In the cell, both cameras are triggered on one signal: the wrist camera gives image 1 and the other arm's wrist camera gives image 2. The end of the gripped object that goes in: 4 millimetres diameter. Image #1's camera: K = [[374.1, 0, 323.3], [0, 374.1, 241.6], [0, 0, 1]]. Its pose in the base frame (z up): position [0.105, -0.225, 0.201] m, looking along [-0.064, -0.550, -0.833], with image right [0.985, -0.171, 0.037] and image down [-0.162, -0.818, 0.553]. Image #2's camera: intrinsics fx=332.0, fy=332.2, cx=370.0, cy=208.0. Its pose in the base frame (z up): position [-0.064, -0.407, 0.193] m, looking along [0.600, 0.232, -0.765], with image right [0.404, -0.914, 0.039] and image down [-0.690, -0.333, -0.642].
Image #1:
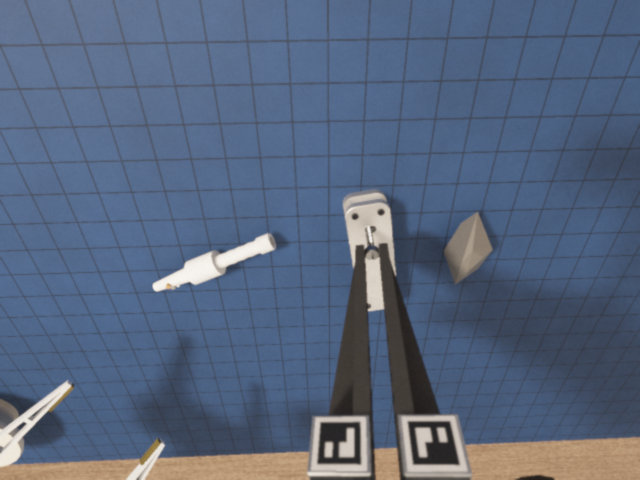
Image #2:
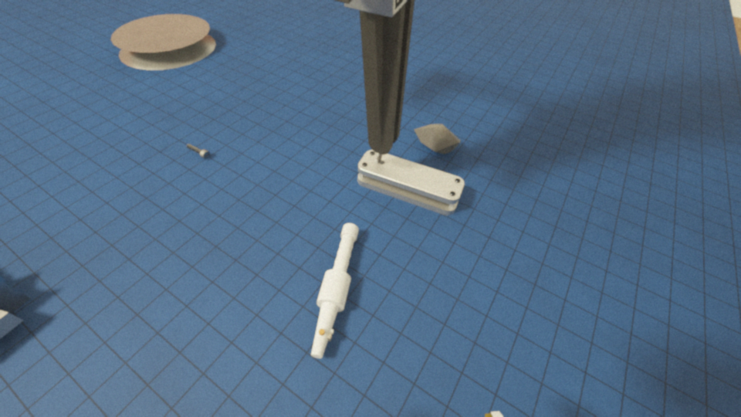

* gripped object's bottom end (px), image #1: (367, 228)
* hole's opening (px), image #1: (372, 229)
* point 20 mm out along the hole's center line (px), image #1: (377, 249)
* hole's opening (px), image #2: (381, 162)
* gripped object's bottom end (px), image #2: (378, 161)
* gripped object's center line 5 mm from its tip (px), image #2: (379, 157)
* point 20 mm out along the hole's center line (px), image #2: (383, 141)
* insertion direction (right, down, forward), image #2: [-0.04, 0.64, 0.77]
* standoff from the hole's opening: 1.8 mm
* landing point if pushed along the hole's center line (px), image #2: (378, 163)
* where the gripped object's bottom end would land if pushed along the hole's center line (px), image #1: (367, 227)

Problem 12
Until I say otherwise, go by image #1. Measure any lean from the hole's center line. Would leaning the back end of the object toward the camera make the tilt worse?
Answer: No

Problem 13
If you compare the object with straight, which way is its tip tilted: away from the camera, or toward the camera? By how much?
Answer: Toward the camera, 7 degrees

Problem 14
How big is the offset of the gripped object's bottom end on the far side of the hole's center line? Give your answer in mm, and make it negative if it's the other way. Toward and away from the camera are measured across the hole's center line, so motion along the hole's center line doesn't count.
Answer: -2.3

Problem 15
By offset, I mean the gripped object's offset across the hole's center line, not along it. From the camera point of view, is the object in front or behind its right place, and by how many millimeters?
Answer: In front, 2.3 mm
